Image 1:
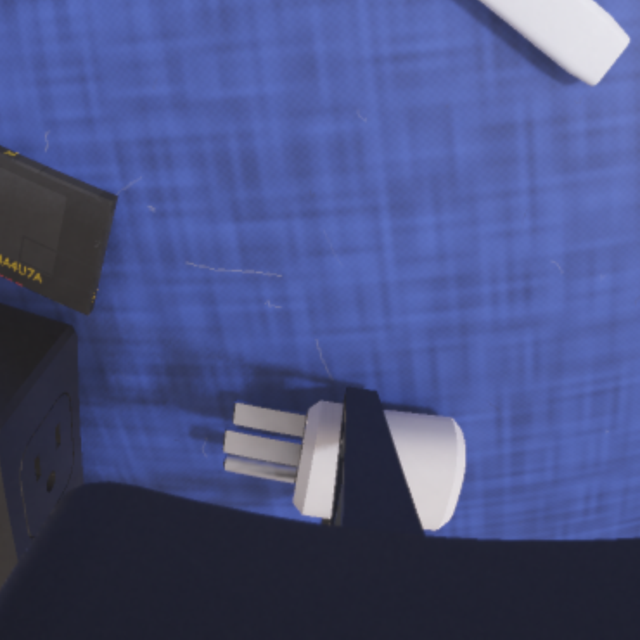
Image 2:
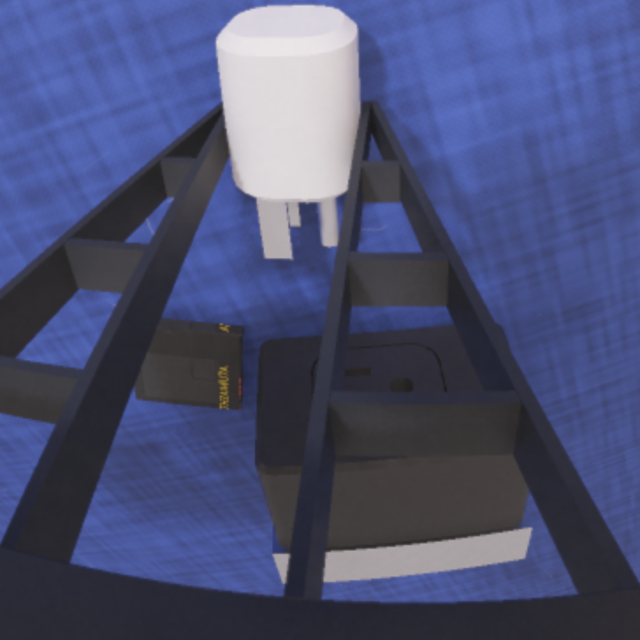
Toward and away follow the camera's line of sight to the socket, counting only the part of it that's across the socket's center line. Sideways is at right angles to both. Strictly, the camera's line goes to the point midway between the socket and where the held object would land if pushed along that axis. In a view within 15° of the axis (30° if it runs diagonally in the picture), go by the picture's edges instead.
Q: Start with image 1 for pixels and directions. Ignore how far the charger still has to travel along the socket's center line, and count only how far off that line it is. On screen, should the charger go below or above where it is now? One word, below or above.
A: below
